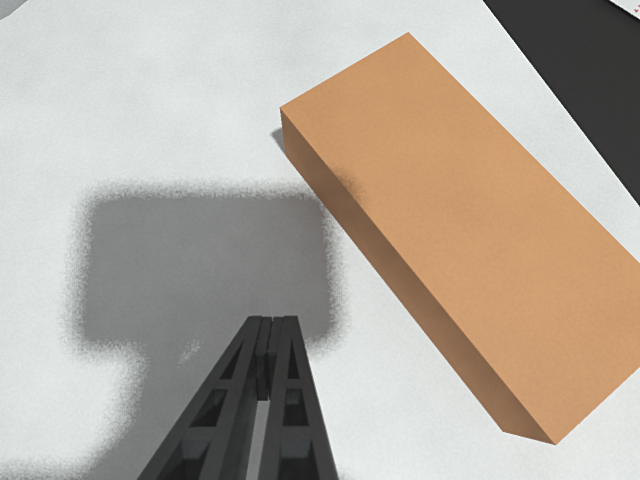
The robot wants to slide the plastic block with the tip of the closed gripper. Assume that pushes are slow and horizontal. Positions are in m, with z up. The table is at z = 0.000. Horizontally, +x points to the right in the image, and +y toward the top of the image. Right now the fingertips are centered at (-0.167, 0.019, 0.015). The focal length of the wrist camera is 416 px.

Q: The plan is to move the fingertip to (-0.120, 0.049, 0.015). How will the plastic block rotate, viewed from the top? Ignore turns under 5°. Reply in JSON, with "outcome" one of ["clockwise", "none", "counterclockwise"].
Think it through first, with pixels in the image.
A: The push goes from (273, 338) to (448, 226).
In the image, it goes mostly right.
The center of mass is at (453, 222).
The push's line passes through the center of mass.
Pushing right, through the center of mass, slides it with almost no turn.
Answer: {"outcome": "none"}
